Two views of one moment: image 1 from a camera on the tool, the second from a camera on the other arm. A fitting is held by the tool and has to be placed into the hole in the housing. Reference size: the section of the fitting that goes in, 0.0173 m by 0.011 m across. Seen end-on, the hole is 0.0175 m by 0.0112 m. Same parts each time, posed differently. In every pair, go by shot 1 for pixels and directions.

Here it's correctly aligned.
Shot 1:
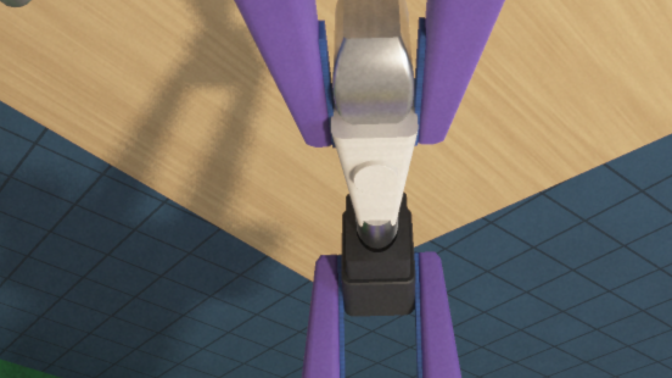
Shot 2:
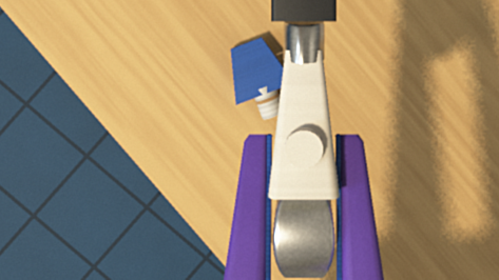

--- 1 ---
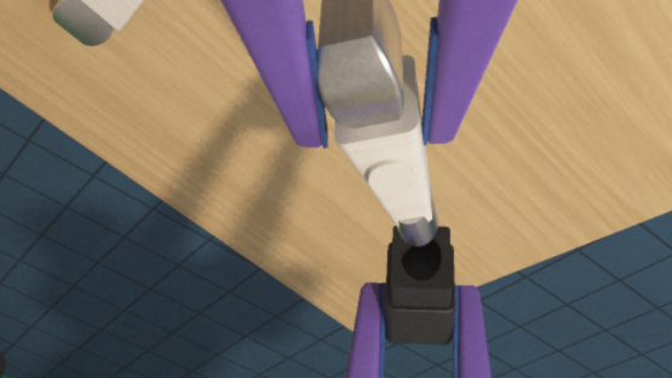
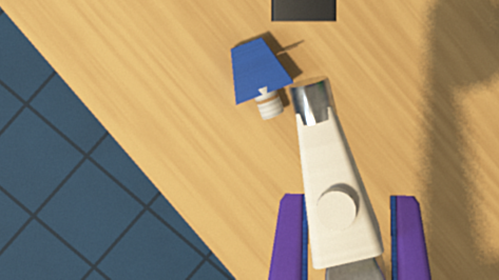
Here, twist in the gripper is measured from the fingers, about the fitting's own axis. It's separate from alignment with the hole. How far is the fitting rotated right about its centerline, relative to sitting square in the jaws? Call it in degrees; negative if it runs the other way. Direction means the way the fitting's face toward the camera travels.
-1
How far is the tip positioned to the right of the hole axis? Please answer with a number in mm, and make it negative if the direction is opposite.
-1
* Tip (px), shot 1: [418, 220]
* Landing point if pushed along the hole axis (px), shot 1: [417, 262]

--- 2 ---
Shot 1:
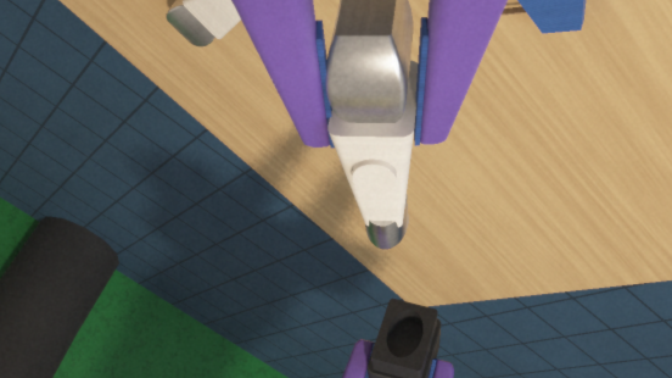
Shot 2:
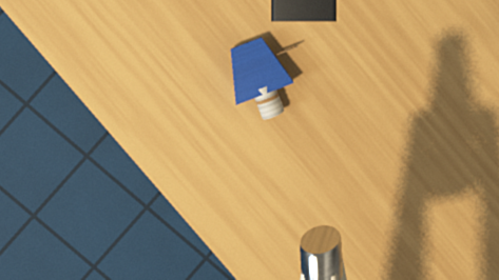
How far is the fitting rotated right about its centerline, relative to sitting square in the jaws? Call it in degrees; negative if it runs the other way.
-7
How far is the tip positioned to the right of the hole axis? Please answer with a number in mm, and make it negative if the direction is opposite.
-5
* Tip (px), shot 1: [387, 224]
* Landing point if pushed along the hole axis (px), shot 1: [390, 333]

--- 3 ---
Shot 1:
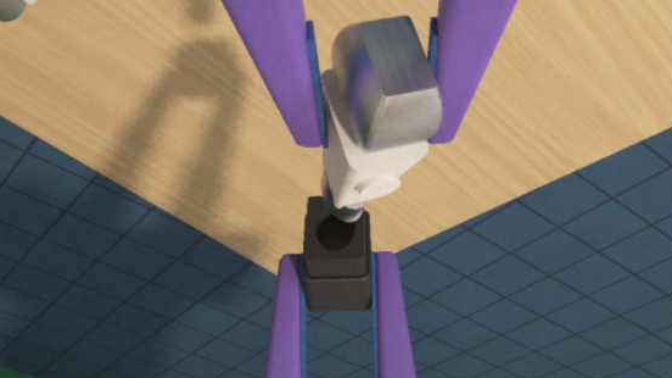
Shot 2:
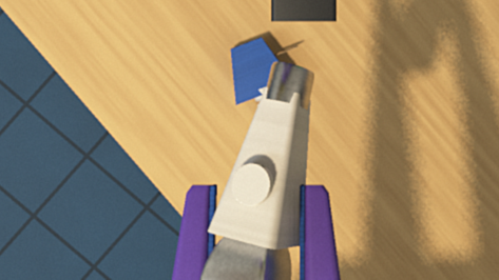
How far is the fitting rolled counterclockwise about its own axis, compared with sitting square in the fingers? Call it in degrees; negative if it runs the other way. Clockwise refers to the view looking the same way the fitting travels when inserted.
17
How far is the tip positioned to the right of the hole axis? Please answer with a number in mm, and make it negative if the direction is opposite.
3
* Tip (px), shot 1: [341, 193]
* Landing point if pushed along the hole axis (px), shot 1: [344, 225]
